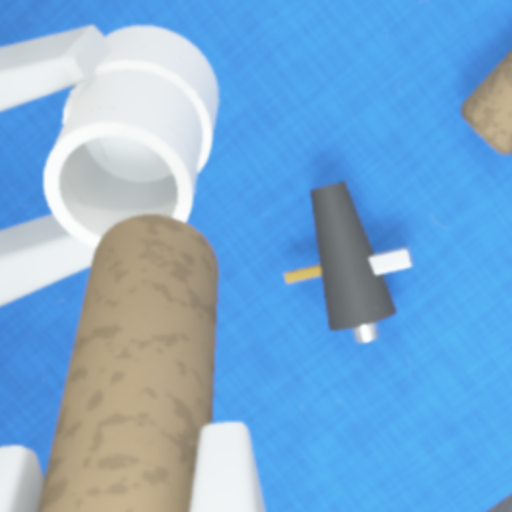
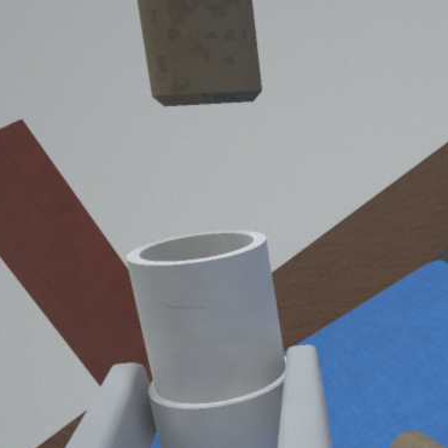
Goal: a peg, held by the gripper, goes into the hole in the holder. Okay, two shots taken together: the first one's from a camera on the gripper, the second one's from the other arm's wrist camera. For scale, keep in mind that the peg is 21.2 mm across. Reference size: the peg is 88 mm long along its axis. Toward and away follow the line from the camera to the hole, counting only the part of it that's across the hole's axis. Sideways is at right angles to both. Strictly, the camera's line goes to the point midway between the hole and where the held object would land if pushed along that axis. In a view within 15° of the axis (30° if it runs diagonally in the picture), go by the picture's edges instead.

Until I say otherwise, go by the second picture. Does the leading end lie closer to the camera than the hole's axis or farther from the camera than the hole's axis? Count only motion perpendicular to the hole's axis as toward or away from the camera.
Farther

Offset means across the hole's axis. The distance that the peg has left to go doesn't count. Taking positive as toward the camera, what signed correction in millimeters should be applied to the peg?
+7.1 mm

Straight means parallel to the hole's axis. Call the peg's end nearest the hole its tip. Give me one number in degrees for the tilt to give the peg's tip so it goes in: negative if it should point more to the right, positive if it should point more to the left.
-2°

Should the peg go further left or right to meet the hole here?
left

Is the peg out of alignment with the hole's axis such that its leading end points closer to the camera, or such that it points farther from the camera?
Closer

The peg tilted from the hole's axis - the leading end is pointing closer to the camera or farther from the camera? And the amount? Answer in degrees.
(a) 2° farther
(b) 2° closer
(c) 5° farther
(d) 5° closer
b
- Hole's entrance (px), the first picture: (118, 190)
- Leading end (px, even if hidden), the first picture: (156, 263)
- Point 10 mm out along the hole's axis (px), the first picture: (111, 214)
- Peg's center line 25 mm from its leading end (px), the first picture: (146, 342)
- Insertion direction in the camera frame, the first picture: [-0.10, -0.56, 0.82]
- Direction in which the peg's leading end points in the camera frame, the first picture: [-0.15, -0.57, 0.81]
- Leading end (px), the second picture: (209, 104)
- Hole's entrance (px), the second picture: (197, 246)
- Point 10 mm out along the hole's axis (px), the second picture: (188, 196)
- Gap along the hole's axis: 26.5 mm
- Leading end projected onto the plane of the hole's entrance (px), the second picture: (231, 234)
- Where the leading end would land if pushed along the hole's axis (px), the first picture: (172, 195)
